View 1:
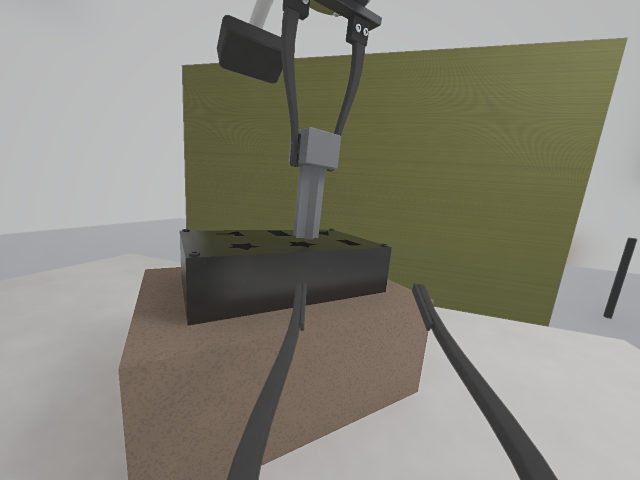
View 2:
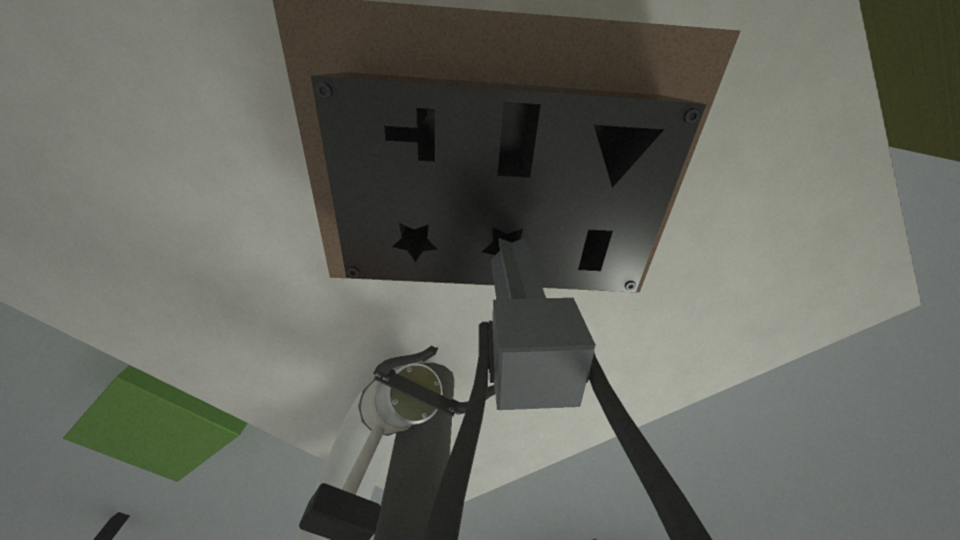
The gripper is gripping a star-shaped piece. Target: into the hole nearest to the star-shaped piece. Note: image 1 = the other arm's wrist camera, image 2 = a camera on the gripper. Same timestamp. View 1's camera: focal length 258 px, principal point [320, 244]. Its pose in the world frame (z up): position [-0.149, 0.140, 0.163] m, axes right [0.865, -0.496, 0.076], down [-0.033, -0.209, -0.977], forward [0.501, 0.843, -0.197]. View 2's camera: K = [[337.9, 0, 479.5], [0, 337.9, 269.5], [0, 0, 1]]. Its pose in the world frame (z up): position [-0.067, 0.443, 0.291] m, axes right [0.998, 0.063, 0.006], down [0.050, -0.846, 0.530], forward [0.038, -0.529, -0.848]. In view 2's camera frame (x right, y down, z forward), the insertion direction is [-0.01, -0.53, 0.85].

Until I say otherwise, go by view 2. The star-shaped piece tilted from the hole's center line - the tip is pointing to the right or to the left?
Left
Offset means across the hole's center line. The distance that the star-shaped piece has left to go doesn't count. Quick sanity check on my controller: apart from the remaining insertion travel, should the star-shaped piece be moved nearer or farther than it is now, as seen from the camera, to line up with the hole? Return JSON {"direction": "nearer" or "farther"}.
{"direction": "nearer"}
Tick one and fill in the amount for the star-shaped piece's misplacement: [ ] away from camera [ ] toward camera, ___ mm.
Away from camera, 1.6 mm
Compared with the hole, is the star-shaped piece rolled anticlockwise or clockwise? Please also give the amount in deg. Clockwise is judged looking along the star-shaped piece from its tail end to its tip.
3.6° anticlockwise
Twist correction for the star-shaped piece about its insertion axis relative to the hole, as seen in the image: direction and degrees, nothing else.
clockwise 3.6°
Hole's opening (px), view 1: [301, 244]
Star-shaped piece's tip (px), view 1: [305, 237]
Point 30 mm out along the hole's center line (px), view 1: [303, 211]
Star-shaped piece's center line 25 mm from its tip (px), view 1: [308, 210]
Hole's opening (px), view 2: [505, 246]
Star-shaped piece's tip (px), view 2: [511, 253]
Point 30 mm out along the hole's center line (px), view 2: [509, 273]
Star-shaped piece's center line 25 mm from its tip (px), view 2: [517, 277]
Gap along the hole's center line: 6.7 mm
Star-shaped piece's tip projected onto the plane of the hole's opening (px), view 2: [510, 248]
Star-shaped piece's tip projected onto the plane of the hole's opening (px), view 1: [304, 244]
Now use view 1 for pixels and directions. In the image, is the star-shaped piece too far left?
No
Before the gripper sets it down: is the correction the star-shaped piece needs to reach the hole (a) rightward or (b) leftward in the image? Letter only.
b
